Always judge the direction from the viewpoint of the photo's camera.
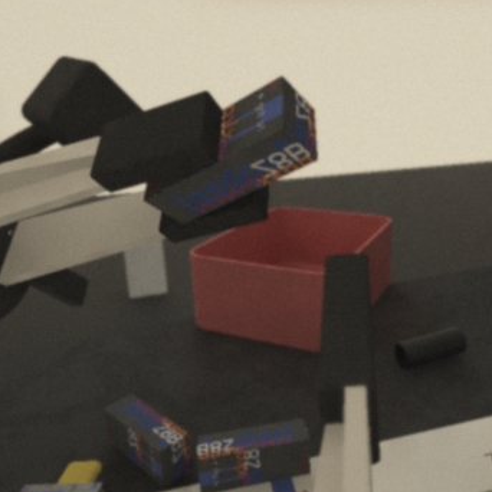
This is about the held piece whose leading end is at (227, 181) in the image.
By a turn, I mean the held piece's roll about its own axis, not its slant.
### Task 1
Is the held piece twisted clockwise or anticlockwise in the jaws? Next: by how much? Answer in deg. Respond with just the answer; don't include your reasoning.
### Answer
13° anticlockwise
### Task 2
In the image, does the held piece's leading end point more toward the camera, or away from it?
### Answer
Toward
